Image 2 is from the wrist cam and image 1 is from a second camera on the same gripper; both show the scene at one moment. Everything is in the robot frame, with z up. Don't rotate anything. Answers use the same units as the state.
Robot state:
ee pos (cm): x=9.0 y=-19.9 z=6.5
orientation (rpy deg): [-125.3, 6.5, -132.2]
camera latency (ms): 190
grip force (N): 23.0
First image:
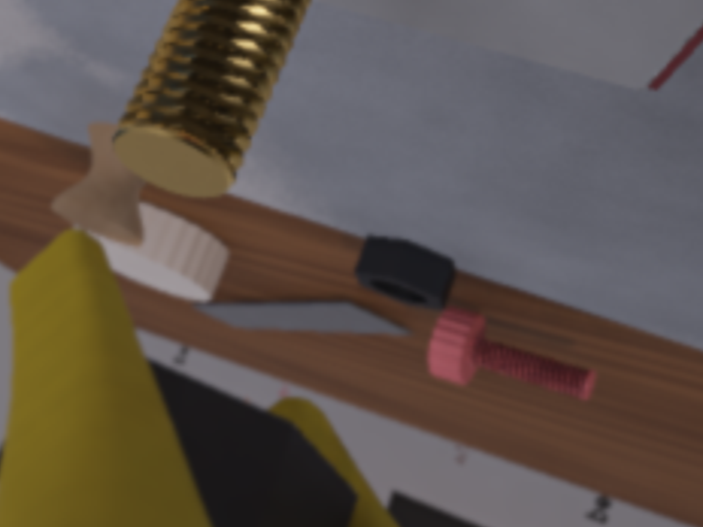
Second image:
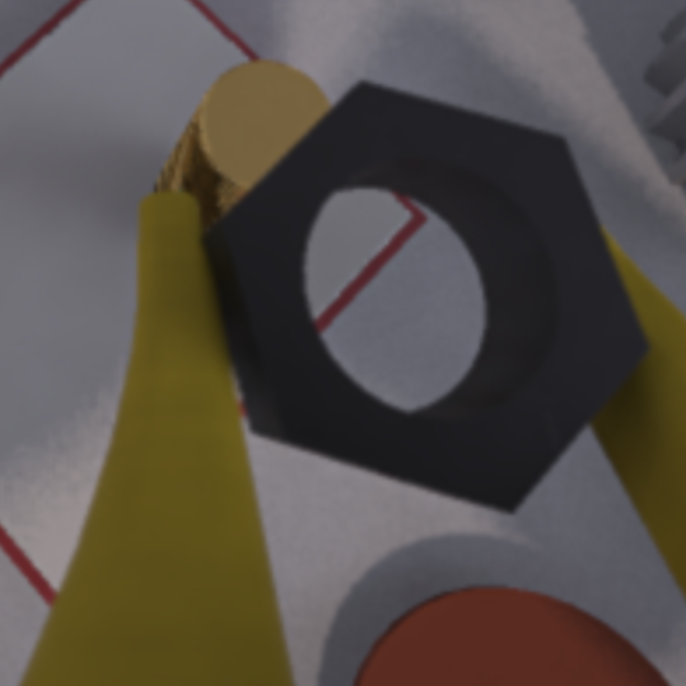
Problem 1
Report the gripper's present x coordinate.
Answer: 9.0 cm

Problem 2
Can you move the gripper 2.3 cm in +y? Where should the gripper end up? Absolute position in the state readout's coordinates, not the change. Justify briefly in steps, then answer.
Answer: Now at x=9.0 y=-19.9 z=6.5
Move by x=0.0 y=2.3 z=0.0
x: 9.0 + 0.0 = 9.0
y: -19.9 + 2.3 = -17.6
z: 6.5 + 0.0 = 6.5
=> x=9.0 y=-17.6 z=6.5
